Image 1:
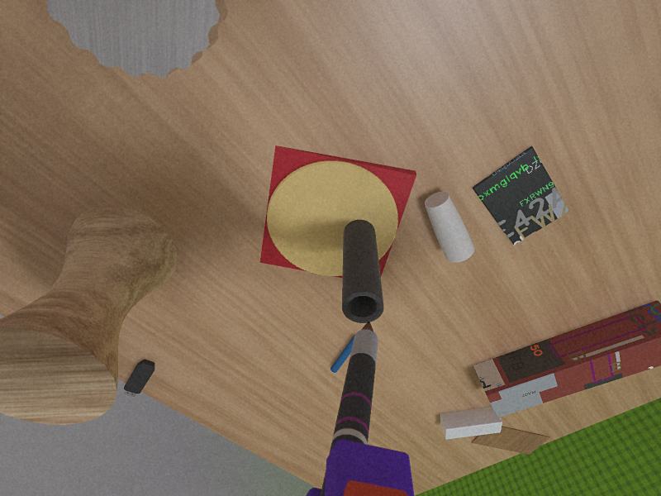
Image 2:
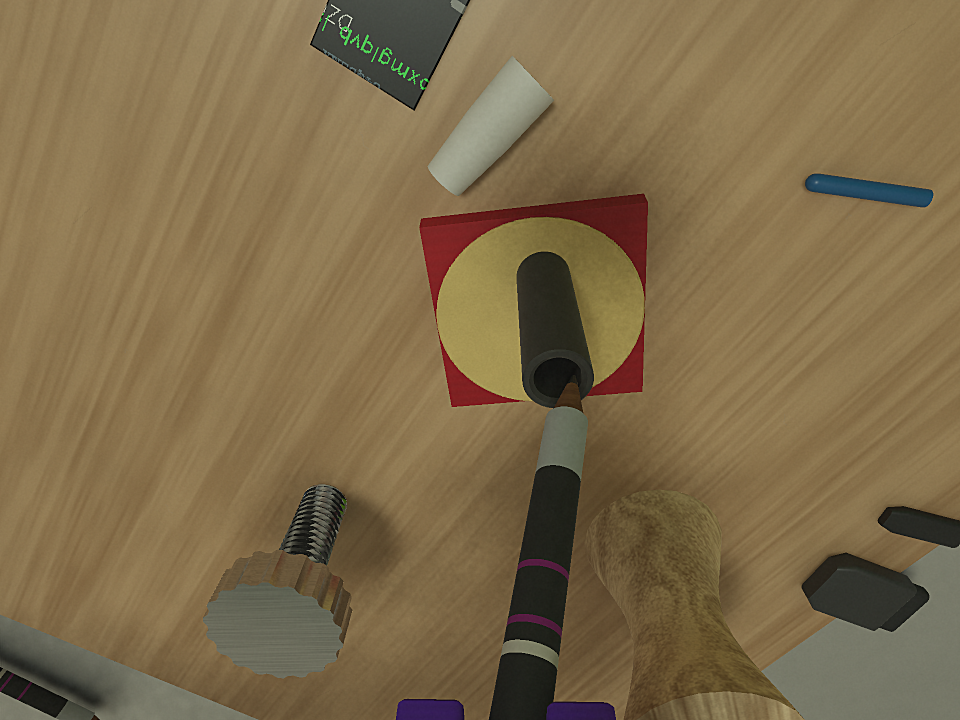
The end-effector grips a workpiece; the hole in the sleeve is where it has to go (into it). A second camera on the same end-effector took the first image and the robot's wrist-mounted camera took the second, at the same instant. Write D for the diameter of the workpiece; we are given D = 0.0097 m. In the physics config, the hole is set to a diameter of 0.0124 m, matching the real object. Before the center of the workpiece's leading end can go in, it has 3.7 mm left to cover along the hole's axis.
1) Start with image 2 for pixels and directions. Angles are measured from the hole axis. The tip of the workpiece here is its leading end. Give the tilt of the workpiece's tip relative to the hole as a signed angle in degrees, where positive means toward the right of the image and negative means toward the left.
+13.2°

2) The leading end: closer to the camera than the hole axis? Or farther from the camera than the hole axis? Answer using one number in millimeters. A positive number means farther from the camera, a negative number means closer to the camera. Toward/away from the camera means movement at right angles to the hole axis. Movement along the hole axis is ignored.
-3

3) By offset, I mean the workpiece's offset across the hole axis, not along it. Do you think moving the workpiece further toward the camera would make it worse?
Yes

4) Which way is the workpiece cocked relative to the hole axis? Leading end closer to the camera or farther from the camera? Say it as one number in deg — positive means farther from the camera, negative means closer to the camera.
-9.6

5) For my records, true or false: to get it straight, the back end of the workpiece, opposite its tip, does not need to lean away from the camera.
True
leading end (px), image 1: (368, 322)
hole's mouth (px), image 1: (362, 308)
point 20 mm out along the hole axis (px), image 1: (364, 342)
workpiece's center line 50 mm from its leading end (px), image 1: (356, 400)
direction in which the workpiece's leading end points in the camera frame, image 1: [0.17, -0.32, 0.93]
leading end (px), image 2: (573, 376)
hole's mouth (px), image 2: (558, 380)
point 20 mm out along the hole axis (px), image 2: (565, 430)
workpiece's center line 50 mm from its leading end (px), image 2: (544, 561)
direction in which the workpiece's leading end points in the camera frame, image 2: [0.22, -0.69, 0.68]
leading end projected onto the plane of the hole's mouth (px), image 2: (572, 367)
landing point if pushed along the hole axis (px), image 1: (368, 316)

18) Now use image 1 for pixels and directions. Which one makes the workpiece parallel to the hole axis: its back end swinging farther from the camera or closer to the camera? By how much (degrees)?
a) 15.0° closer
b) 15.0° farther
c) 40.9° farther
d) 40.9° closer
b

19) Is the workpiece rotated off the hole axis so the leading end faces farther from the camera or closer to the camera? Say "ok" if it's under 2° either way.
farther
